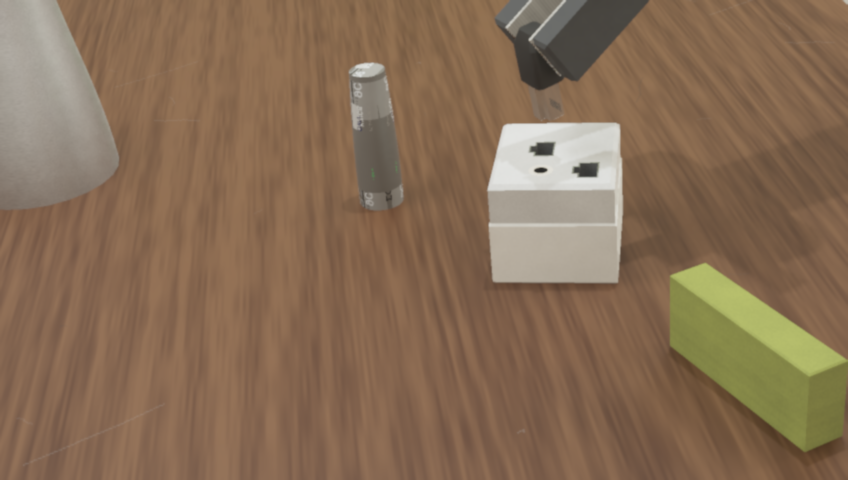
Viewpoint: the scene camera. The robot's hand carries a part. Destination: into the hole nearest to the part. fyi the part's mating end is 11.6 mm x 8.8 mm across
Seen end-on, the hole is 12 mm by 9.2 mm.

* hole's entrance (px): [544, 148]
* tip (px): [549, 113]
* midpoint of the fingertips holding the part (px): [532, 51]
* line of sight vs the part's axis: 60.9°
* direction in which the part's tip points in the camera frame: [0.22, 0.81, 0.55]
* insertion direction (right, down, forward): [0.09, 0.87, 0.49]
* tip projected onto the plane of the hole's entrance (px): [551, 154]
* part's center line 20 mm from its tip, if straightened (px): [547, 65]
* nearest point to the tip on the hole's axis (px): [542, 108]

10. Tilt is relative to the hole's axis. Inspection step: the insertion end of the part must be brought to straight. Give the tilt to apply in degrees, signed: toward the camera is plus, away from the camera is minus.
5.1°

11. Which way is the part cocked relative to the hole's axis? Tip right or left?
right

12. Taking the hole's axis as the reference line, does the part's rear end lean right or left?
left

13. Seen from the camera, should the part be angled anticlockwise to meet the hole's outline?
No

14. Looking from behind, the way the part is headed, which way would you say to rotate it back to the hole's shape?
Clockwise.

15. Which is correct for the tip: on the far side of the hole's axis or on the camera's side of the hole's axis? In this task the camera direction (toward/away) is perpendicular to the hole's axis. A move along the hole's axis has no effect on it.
camera's side

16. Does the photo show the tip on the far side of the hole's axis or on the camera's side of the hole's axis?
camera's side

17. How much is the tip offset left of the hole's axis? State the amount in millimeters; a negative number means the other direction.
-2.5

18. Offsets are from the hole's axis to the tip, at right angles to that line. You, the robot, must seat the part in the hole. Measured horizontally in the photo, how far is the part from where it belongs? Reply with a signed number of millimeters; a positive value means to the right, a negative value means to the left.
+2.5 mm
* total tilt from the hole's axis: 9.1°
